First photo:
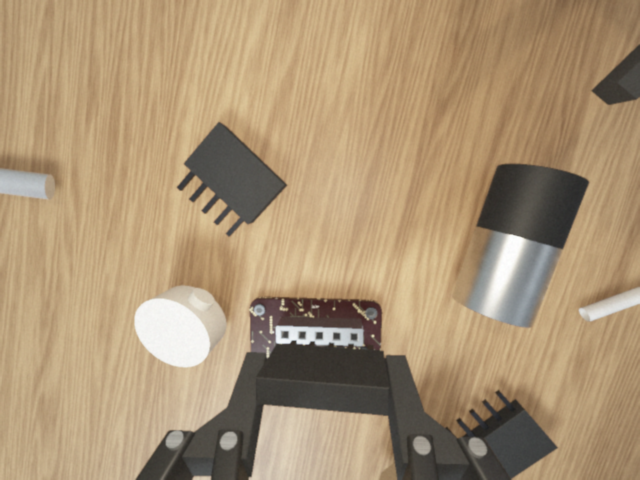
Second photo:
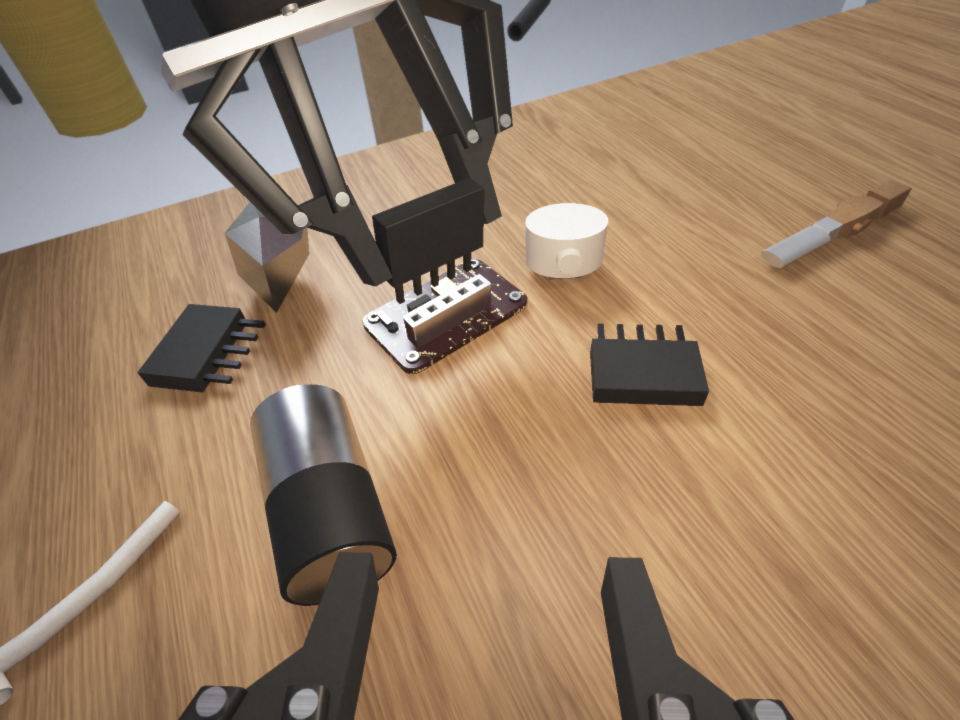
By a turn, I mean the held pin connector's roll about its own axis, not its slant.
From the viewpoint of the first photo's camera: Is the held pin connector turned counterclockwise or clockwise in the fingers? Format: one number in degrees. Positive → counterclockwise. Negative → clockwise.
-0.2
